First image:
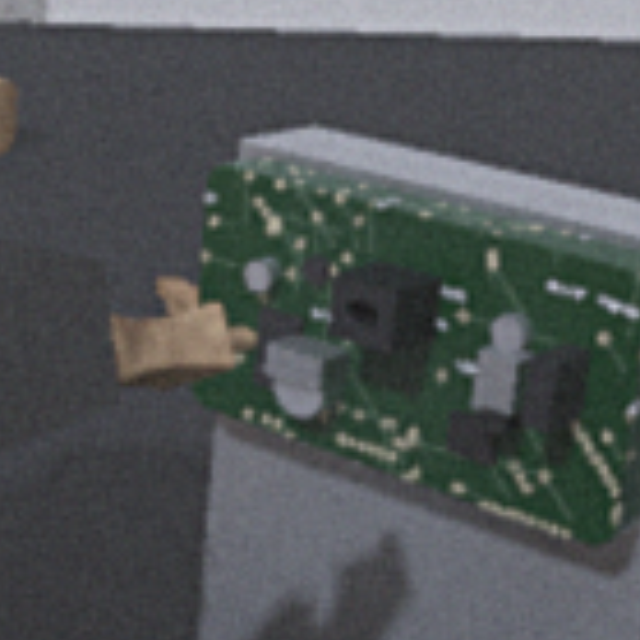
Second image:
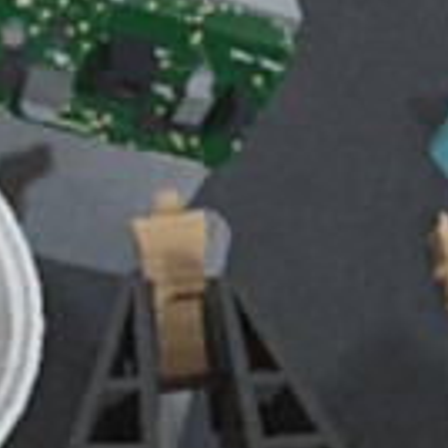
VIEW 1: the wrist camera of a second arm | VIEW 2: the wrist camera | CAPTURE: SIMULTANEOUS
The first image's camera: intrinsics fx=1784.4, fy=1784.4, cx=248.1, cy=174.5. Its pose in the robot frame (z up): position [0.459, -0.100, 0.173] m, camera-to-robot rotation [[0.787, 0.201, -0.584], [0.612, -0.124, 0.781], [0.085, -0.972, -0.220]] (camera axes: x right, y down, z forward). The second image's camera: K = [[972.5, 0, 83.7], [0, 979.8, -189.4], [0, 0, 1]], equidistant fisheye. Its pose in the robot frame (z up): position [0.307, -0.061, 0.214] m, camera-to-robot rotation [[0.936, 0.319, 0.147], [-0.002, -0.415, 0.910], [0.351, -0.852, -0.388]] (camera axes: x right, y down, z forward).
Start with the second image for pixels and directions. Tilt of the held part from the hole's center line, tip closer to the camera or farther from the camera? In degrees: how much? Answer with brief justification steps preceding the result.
Tip at (165, 193)
30 mm back along its center line: (179, 343)
If it were straight, that would be at (179, 360)
The difference has a component of 16.2 px closer to the camera
At about 4.26 px/mm, that's 16.2 / 4.26 = 3.8 mm
Its back end leans asin(3.8 / 30) = 7° that way, so its tip points farther from the camera
Final answer: Farther, 7 degrees

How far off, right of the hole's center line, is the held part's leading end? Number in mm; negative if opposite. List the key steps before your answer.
Tip at (165, 193), hole at (127, 87)
Gap along the axis ≈ 26.5 mm
Pushed straight in, it lands at (154, 79)
Its miss has a component of 27.7 px right
Scale that way ≈ 5.89 px/mm
Offset = 27.7 / 5.89 = 4.7 mm
Final answer: 4.7
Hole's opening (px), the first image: (361, 313)
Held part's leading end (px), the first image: (247, 341)
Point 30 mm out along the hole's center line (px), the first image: (194, 368)
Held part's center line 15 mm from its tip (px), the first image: (145, 352)
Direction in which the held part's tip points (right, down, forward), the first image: [0.64, 0.00, 0.77]
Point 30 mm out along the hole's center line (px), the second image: (134, 219)
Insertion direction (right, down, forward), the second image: [0.00, -0.41, 0.91]
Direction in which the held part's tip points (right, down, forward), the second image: [0.01, -0.30, 0.96]
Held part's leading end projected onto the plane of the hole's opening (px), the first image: (391, 295)

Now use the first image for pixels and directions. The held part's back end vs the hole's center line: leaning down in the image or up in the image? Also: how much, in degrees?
Up, 7 degrees

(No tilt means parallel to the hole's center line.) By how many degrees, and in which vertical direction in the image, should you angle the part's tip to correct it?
7° up
